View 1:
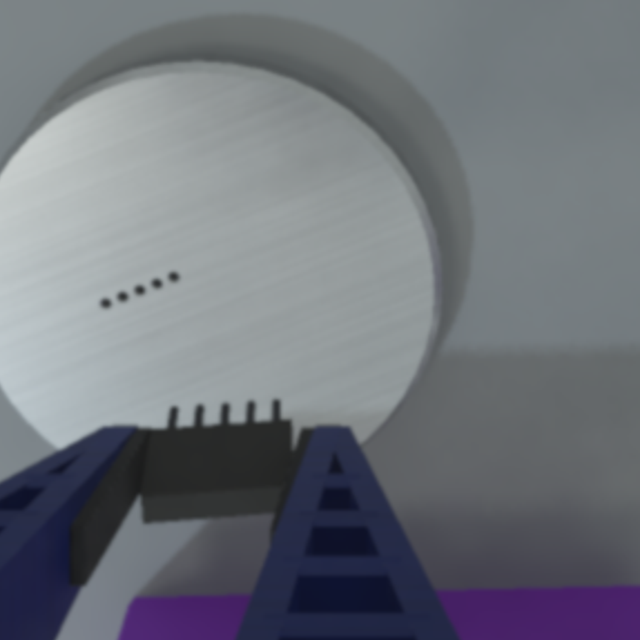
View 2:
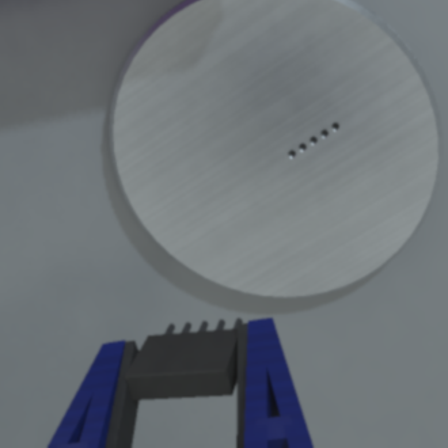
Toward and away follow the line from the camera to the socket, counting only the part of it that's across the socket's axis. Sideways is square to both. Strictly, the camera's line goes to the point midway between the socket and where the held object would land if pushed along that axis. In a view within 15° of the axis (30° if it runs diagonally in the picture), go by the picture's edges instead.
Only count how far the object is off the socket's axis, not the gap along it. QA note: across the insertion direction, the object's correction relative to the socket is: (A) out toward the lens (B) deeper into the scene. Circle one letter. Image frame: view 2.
A

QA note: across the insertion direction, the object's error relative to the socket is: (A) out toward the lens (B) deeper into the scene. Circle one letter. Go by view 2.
B

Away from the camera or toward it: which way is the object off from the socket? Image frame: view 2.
away

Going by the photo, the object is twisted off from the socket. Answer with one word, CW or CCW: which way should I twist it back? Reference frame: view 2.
CCW

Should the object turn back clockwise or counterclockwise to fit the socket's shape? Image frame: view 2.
counterclockwise

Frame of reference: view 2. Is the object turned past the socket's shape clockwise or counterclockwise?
clockwise

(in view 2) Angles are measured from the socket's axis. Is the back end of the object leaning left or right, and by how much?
Left, 7°

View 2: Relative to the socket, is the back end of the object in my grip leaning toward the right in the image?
No

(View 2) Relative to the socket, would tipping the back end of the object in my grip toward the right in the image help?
Yes

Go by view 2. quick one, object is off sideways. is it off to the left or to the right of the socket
to the left

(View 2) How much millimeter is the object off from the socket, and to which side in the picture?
19.4 mm to the left

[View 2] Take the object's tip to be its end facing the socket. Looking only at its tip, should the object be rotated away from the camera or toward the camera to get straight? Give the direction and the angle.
Toward the camera, 3°

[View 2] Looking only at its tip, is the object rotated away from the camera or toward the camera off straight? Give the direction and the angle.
Away from the camera, 3°

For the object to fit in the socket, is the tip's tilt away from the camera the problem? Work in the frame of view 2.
Yes
